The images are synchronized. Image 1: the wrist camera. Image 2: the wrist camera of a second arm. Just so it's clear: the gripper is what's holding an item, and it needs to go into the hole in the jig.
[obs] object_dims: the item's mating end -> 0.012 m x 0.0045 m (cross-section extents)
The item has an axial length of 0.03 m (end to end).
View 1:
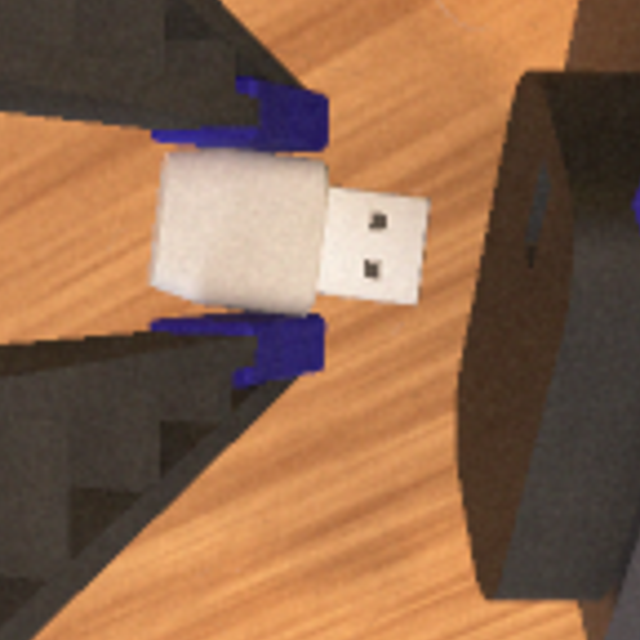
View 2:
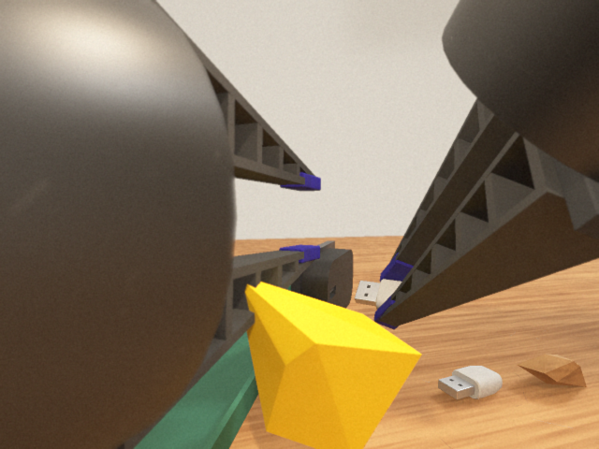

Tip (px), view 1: [419, 251]
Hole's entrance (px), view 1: [536, 215]
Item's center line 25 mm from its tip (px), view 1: [200, 224]
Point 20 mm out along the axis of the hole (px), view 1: [357, 213]
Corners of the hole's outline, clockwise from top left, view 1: [542, 156], [550, 186], [531, 272], [523, 242]
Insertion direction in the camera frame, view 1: [1.00, 0.01, 0.05]
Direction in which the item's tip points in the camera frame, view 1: [0.98, 0.12, 0.14]
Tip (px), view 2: [357, 291]
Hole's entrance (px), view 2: [332, 292]
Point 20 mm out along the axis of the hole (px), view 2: [370, 296]
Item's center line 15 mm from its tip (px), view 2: [385, 295]
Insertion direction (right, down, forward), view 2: [-0.94, -0.04, 0.33]
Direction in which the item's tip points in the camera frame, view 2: [-0.89, -0.06, 0.46]
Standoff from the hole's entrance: 12.5 mm
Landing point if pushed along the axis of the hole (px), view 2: [335, 289]
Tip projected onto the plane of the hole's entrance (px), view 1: [529, 253]
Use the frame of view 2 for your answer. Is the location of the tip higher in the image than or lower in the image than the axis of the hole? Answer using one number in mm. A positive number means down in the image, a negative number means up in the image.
-1.8
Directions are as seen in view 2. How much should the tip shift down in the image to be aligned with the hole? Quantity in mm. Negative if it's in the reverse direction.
1.8
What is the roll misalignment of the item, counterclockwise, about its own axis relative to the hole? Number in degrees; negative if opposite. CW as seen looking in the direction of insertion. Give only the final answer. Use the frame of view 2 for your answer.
42
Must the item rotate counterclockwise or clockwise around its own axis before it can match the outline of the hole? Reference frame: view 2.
Clockwise
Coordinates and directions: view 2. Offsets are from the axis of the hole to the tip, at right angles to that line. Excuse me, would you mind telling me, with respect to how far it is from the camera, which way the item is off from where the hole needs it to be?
Too far from the camera
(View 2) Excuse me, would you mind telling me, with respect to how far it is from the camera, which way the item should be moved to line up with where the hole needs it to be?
Nearer the camera
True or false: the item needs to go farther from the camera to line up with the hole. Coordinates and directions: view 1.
False
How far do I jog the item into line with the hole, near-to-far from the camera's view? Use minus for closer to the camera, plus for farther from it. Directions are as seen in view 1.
-3.2 mm
